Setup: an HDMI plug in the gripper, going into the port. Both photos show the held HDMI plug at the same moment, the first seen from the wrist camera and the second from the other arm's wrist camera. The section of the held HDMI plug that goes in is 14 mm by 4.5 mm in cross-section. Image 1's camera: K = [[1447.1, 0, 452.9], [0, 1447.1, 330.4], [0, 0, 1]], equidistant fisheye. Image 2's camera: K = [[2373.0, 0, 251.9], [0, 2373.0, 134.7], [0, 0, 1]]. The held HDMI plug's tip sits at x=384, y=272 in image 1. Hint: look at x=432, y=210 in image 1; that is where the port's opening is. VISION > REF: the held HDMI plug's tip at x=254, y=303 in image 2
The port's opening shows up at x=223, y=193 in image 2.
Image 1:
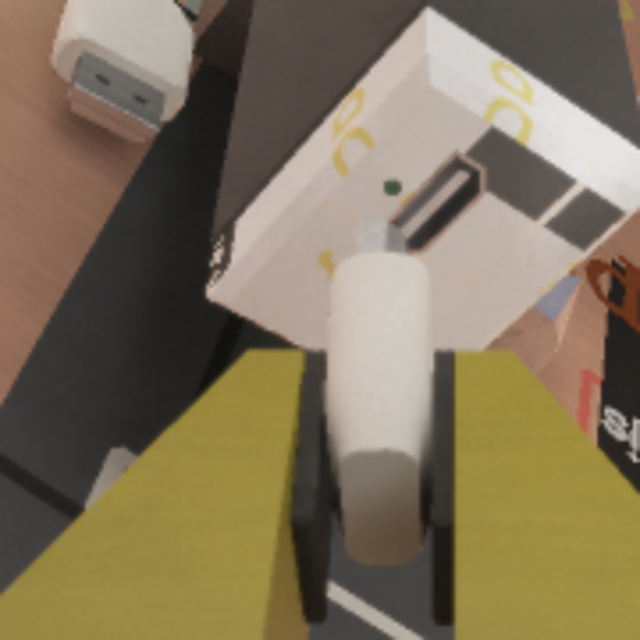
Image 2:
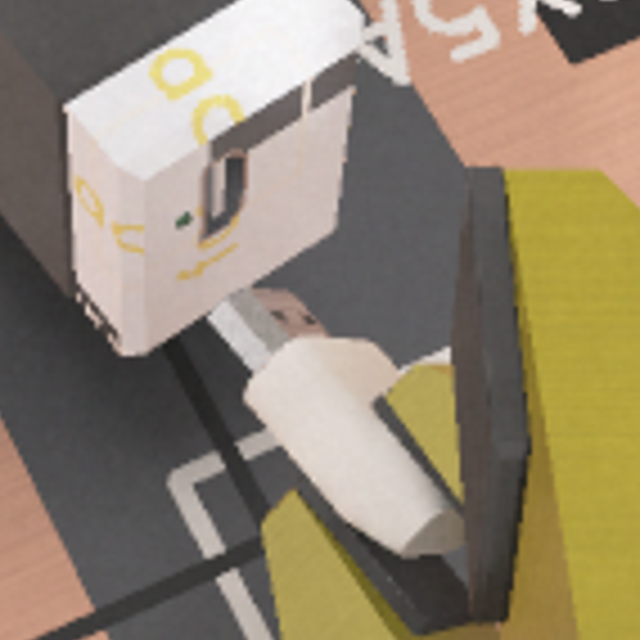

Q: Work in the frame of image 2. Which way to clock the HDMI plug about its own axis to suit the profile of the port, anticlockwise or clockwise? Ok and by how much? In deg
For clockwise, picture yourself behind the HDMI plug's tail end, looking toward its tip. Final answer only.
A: Clockwise, 38°
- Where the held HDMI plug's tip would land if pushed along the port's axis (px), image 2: x=188, y=225
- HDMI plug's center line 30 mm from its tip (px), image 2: x=442, y=525
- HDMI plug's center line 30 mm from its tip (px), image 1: x=381, y=502

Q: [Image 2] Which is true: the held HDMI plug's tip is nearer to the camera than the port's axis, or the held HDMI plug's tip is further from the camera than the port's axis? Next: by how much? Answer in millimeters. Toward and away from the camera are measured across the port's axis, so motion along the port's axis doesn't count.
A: Further, 0.4 mm
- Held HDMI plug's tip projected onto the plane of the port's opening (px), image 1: x=387, y=202
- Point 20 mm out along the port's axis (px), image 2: x=343, y=333

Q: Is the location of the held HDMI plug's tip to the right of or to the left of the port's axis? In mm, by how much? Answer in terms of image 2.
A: Left, 4.9 mm
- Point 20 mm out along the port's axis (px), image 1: x=432, y=342
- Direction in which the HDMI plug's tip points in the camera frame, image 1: [-0.03, -0.68, 0.74]
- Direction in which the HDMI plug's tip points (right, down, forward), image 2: [-0.60, -0.68, 0.42]

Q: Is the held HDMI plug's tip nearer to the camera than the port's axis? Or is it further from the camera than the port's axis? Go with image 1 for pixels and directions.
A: Nearer
